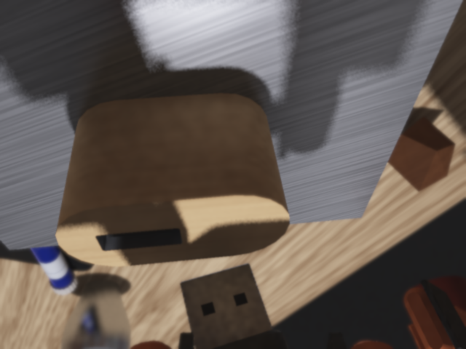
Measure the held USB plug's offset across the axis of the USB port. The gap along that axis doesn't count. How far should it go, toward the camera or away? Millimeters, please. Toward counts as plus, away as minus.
+9.3 mm
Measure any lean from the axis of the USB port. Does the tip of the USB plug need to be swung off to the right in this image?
Yes.
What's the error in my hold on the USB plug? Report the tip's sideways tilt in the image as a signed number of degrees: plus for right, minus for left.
-11°
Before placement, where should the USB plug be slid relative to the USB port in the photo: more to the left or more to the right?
It should be slid more to the left.
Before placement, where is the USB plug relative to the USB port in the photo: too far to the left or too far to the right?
It's too far to the right.
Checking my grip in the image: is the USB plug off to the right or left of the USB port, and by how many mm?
Right, 11.7 mm
